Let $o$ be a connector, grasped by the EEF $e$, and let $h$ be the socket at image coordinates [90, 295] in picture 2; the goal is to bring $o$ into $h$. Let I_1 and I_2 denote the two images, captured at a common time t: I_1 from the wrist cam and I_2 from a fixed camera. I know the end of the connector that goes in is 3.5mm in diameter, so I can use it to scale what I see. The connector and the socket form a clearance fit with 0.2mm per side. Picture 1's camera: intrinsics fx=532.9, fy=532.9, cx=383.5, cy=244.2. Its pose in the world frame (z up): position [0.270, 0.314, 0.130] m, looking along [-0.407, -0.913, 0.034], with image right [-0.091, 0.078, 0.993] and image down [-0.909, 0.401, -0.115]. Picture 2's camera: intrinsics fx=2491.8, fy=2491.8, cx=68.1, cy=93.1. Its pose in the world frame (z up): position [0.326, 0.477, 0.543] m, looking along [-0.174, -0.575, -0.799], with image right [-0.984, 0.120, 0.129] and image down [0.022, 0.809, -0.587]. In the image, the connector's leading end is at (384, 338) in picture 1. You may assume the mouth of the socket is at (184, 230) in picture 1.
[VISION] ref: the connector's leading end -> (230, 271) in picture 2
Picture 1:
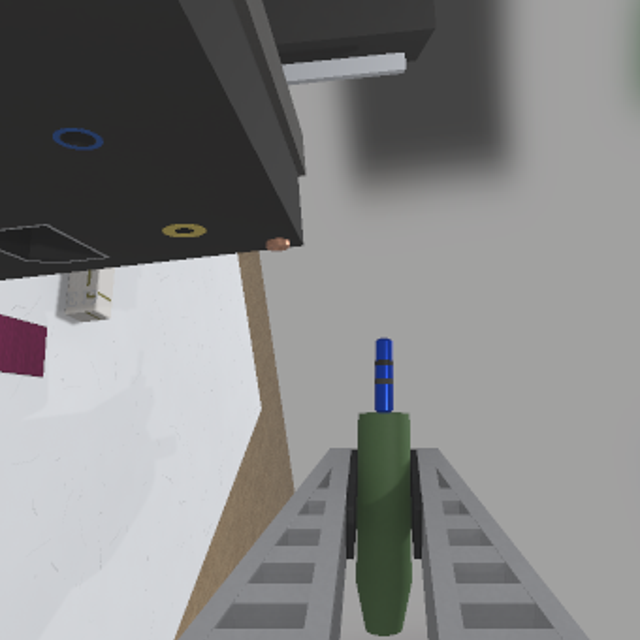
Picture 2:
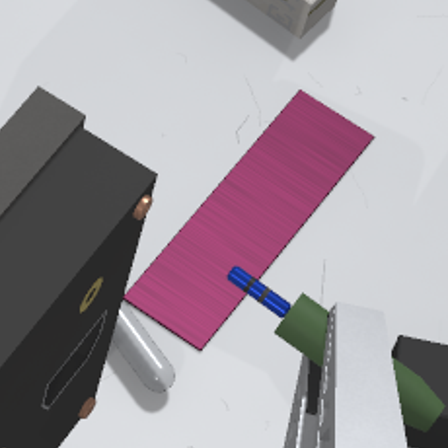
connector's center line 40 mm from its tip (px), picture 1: (384, 567)
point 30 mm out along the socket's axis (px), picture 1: (186, 374)
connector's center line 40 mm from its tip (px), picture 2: (396, 390)
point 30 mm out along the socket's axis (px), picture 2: (208, 370)
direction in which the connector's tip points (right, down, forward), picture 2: [-0.80, -0.58, 0.14]
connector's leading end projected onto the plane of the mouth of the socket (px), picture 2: (113, 197)
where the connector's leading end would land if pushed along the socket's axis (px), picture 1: (368, 207)

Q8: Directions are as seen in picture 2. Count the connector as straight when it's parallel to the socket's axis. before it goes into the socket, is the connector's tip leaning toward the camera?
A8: yes

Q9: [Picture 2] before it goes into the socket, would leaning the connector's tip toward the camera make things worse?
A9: yes

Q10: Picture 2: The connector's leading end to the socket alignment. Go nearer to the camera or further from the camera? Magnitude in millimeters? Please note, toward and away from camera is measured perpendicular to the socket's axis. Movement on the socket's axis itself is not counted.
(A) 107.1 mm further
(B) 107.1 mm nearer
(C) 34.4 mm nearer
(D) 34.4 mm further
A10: D

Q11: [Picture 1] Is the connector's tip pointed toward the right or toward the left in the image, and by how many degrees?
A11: Toward the right, 6.8°

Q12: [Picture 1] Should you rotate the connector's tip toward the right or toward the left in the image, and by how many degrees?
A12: Toward the left, 6.8°
